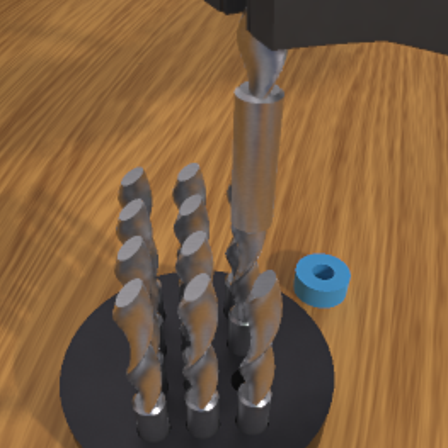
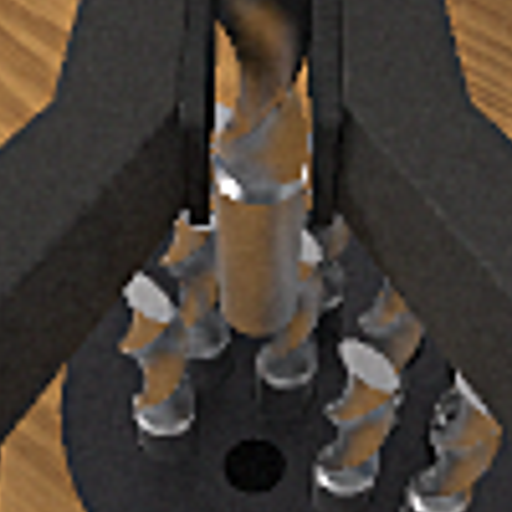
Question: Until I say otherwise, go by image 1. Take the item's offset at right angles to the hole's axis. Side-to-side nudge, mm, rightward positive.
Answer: 1.6 mm
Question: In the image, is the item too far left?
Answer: Yes
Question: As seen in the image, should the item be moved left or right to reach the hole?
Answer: Right
